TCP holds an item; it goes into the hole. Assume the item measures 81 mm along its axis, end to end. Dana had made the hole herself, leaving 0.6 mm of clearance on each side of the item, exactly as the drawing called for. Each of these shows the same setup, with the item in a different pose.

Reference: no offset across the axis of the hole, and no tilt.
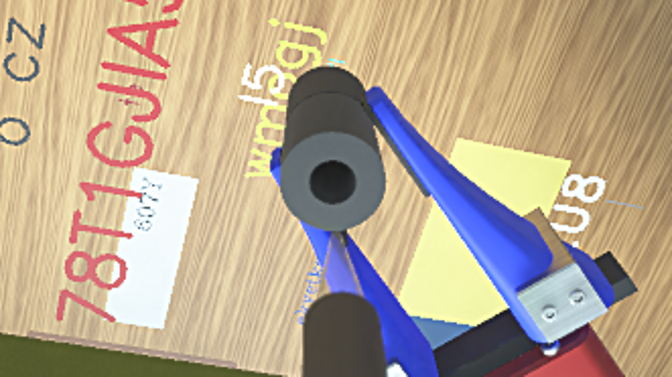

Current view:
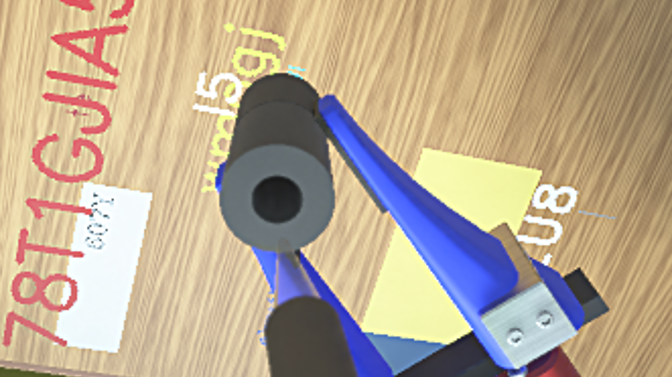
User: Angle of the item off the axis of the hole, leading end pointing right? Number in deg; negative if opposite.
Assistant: -7
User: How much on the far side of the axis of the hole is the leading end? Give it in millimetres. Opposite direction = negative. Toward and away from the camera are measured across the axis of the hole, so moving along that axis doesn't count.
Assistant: 4
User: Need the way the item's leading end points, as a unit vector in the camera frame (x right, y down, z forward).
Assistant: [-0.11, -0.21, 0.97]

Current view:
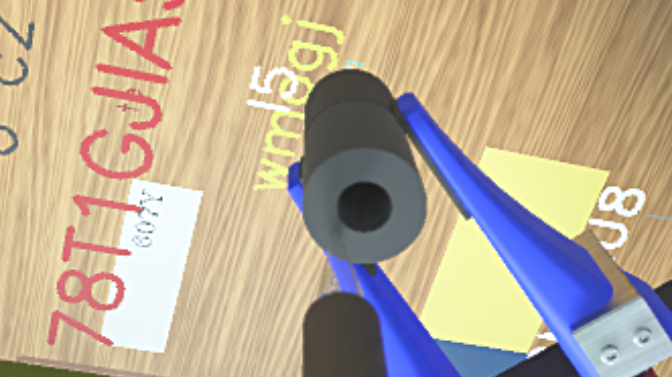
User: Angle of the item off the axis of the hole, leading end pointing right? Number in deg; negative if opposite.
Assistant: 0
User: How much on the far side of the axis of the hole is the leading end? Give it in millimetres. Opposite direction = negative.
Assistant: 5
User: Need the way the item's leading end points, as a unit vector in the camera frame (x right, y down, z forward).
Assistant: [0.04, -0.23, 0.97]

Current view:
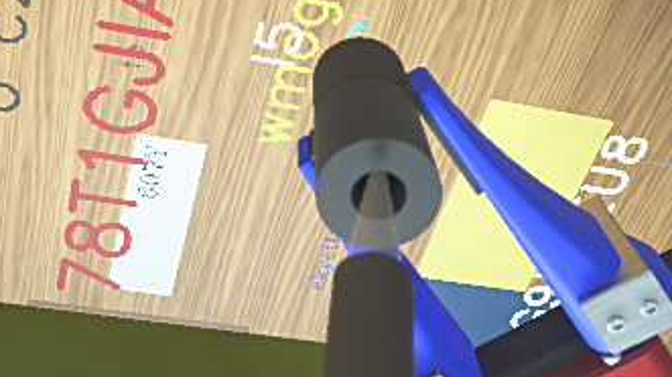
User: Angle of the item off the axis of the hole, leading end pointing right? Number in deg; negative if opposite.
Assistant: 8
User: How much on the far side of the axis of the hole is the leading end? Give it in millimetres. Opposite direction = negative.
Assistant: -7
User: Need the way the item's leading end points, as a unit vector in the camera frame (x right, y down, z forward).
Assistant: [0.14, -0.47, 0.87]

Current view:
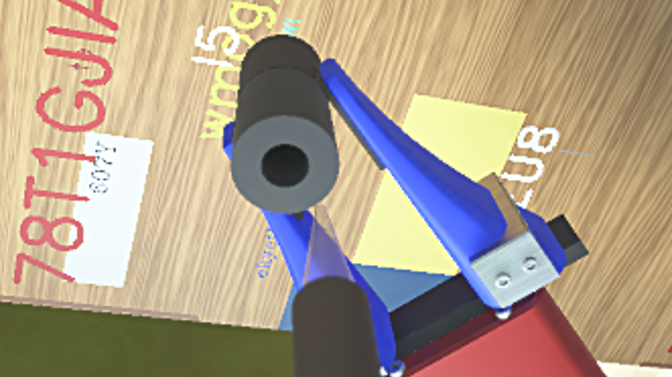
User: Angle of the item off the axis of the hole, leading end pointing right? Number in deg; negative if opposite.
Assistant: 1
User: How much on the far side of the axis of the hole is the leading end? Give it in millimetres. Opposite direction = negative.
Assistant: -2
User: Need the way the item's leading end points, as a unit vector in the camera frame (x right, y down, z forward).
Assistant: [-0.01, -0.32, 0.95]

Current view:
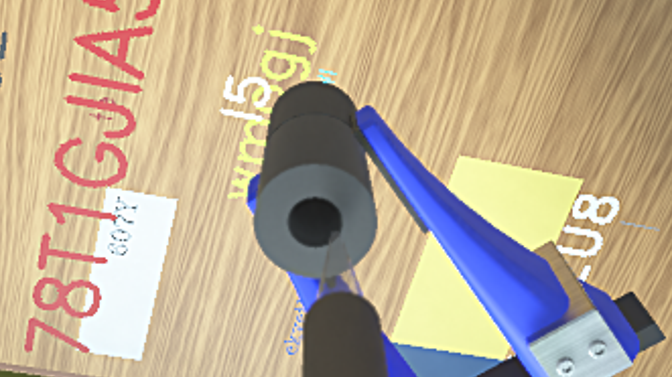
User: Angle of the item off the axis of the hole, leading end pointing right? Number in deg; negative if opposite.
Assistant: 0
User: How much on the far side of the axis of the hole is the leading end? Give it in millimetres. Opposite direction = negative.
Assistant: 3
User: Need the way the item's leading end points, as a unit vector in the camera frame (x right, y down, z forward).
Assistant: [0.04, -0.23, 0.97]

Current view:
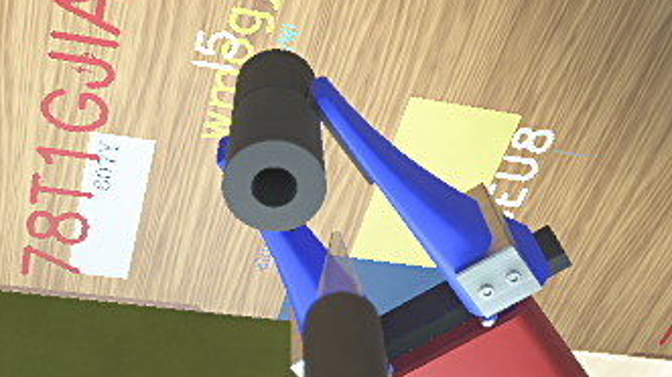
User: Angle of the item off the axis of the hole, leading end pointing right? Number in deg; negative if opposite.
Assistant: 2
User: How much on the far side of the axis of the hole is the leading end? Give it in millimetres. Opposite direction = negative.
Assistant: -5
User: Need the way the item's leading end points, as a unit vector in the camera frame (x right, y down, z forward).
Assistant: [0.04, -0.23, 0.97]

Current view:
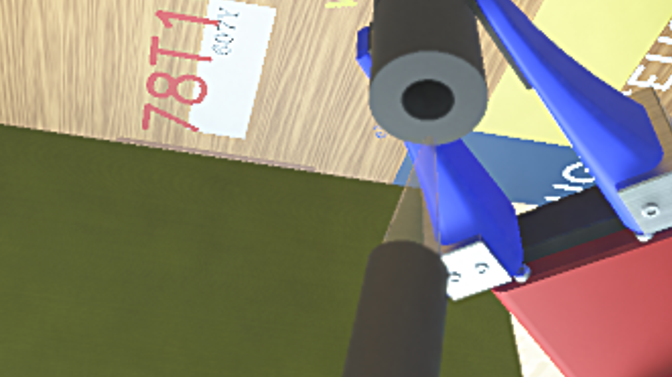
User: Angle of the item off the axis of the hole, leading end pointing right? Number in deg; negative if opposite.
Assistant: 8
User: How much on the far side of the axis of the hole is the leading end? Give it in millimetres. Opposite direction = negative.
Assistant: -6
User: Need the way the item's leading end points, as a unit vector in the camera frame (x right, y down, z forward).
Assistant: [0.26, -0.55, 0.79]
